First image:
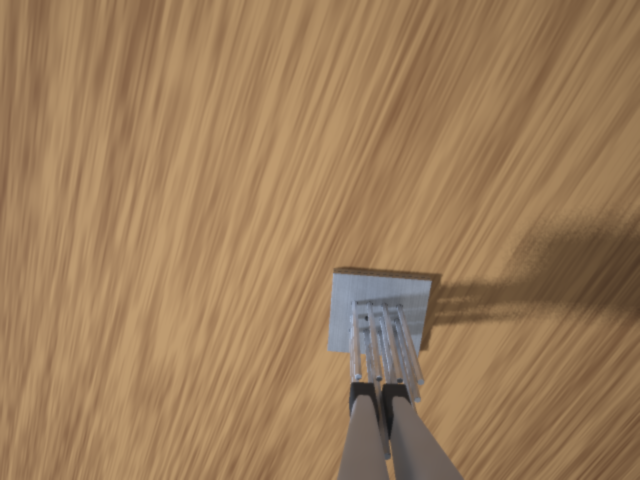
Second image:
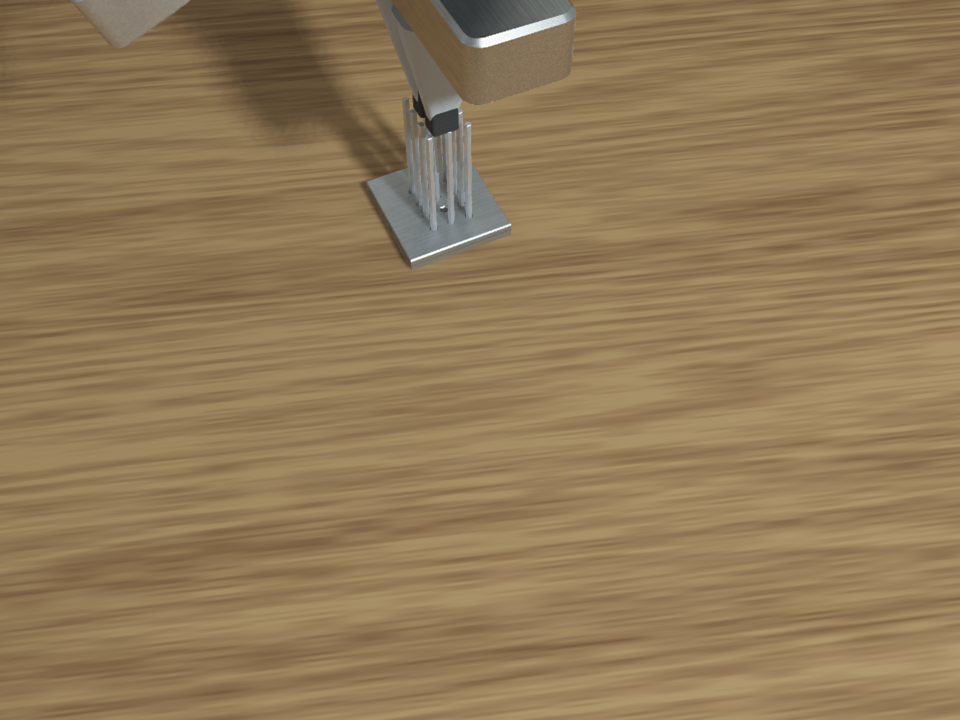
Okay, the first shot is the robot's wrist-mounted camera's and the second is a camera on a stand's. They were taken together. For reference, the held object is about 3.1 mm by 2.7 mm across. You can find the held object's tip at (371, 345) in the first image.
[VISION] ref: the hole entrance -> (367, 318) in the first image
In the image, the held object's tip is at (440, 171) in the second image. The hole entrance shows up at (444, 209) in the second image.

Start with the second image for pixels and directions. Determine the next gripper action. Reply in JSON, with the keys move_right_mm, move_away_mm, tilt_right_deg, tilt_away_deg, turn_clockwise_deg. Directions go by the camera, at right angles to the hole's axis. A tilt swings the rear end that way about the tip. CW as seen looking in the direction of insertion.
{"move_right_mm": 1.1, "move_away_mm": 0.4, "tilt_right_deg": 2, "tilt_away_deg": 0, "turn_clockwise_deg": 0}
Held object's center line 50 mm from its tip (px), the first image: (382, 426)
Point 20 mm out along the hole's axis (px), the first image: (370, 339)
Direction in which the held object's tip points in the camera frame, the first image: [0.04, -0.30, 0.95]
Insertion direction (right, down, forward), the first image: [0.05, -0.33, 0.94]
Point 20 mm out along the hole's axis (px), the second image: (442, 180)
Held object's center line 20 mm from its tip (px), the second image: (437, 139)
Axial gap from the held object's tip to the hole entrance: 26.1 mm
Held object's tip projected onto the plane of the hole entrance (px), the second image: (441, 210)
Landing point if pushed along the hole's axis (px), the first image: (368, 316)
